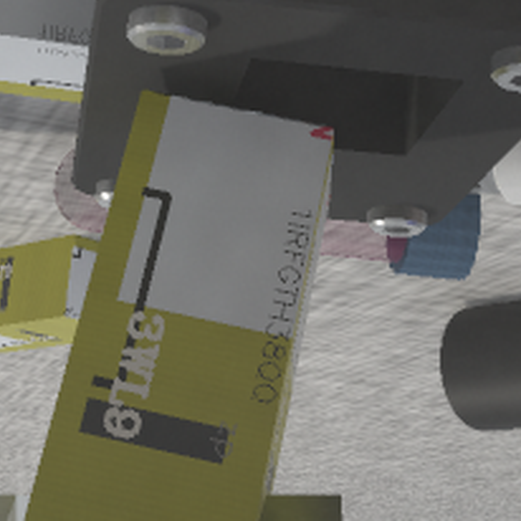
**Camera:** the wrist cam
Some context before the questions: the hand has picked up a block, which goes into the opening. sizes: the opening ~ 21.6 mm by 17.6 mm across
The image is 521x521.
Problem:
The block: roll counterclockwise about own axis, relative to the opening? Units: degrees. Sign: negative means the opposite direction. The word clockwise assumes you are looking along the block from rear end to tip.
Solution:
9
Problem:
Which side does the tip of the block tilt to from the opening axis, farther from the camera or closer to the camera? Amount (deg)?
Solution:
Farther, 2 degrees
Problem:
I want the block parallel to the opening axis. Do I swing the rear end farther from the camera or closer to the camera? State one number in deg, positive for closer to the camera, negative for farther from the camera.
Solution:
-2
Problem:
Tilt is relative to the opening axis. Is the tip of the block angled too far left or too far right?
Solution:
Too far right
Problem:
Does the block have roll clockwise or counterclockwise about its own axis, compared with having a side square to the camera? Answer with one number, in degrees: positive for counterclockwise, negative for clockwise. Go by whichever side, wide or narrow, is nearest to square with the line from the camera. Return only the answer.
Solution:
6
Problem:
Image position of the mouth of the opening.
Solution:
(334, 110)
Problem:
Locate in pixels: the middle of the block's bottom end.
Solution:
(241, 148)
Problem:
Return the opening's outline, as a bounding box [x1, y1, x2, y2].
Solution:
[218, 57, 465, 156]
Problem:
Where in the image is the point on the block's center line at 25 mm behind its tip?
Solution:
(169, 454)
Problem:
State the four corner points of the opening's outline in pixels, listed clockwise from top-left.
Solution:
(251, 57), (465, 80), (405, 156), (218, 137)
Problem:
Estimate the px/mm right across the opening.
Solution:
11.6
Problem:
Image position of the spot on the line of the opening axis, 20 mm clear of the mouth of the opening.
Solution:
(324, 354)
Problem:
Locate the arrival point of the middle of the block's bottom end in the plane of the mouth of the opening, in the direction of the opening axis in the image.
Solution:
(243, 113)
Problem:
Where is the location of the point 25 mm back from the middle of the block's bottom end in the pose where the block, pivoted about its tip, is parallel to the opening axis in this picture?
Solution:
(219, 462)
